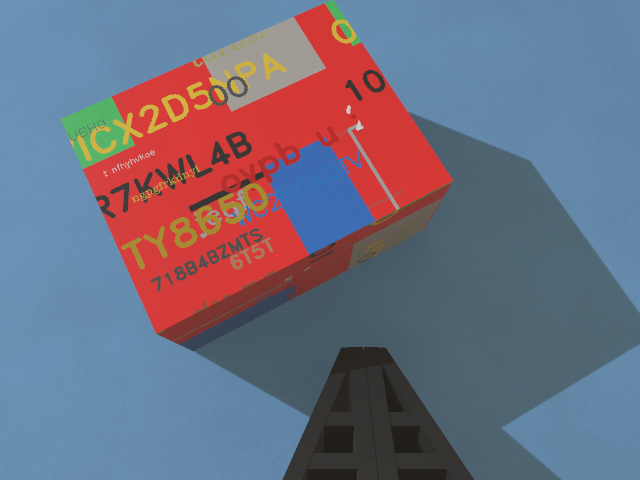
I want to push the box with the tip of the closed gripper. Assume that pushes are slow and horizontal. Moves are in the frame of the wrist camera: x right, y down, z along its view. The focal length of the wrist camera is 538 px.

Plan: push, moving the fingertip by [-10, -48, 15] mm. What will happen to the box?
It slides, and turns counterclockwise by about 35° (seen from above).

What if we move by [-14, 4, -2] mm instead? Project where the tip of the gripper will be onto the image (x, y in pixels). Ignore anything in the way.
[299, 392]

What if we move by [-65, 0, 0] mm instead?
[66, 372]
